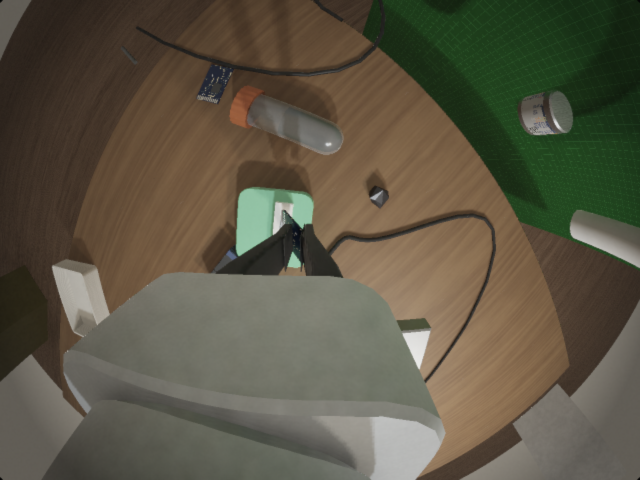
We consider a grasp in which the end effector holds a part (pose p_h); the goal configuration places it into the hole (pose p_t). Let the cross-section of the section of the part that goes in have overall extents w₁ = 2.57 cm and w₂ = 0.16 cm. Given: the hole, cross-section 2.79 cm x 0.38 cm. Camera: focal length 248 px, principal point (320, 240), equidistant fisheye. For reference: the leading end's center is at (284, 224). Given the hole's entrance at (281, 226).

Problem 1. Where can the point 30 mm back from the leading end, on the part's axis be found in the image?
(298, 242)

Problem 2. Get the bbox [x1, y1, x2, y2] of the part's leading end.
[283, 209, 285, 238]

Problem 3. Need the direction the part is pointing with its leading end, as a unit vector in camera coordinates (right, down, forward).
[-0.45, -0.47, 0.76]

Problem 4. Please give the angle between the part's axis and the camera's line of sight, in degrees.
32 deg

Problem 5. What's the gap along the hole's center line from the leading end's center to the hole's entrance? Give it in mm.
Hard to tell at this size: about 2 to 23 mm. A closer look would settle it.

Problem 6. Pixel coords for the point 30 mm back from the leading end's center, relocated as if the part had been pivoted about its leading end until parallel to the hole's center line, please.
(277, 233)

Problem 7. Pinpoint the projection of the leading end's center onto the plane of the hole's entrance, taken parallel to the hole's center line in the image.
(285, 223)

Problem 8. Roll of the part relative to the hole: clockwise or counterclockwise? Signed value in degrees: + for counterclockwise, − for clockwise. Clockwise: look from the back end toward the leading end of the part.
+7

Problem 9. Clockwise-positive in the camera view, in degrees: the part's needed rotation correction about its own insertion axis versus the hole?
7°

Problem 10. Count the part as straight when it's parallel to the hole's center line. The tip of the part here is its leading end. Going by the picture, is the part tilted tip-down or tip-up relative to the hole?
tip-up

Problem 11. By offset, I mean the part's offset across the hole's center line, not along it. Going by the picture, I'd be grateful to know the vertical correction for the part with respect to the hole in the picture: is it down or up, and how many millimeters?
Down, 2.8 mm

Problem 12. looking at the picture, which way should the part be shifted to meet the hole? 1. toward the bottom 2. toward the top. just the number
1
